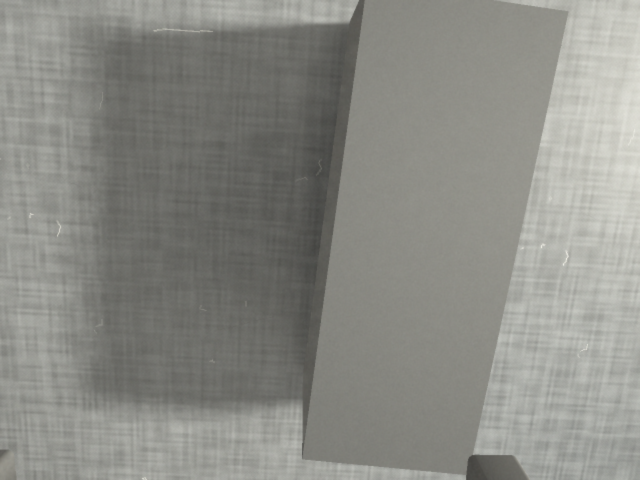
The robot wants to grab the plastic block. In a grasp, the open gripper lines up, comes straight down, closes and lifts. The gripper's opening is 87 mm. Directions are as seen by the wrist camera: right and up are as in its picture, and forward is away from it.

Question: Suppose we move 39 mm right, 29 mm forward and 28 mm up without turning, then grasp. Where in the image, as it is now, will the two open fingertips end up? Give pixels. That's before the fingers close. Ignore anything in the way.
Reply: [243, 302] and [589, 309]

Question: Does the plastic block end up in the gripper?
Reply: No.

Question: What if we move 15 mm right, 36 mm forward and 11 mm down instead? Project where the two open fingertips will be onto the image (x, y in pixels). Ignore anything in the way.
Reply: [154, 449] and [484, 453]
